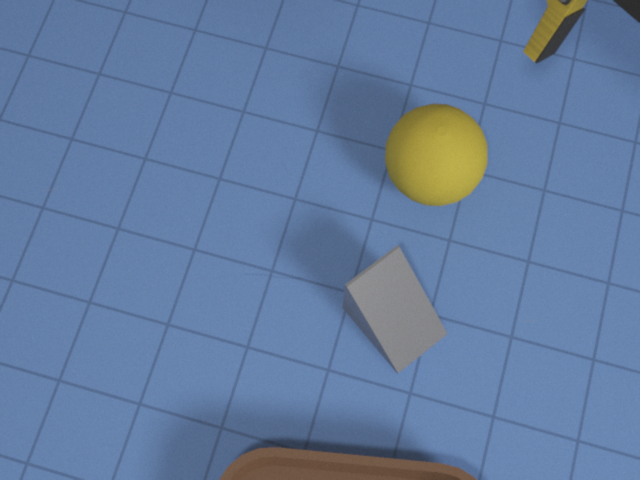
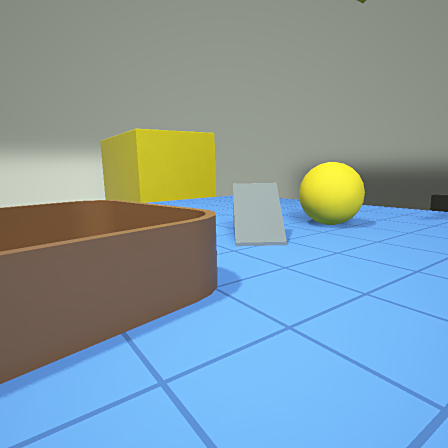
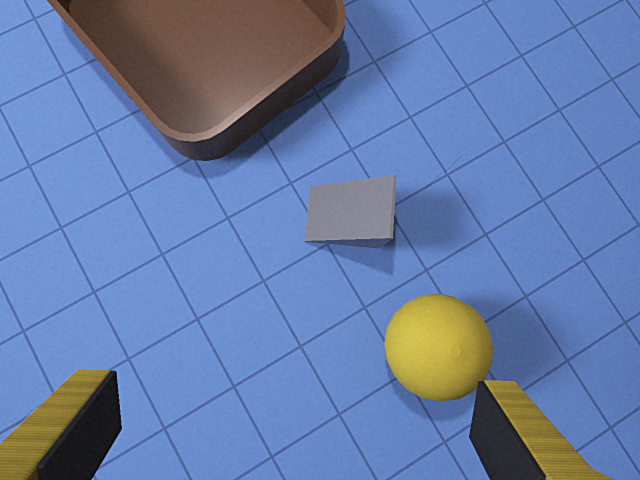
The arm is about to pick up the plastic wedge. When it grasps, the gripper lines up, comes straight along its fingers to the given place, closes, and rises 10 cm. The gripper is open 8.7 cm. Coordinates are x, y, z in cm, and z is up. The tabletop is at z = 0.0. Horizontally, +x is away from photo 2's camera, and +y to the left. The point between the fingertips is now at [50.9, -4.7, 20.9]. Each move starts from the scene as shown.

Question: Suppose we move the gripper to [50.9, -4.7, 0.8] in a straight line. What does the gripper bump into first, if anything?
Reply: The ball

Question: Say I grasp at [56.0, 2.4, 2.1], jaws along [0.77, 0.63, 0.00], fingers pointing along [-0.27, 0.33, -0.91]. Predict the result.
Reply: It slips out as the fingers close.

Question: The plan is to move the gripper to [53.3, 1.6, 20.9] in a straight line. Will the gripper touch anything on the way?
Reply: No

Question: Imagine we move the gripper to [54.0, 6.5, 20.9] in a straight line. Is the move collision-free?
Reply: Yes.
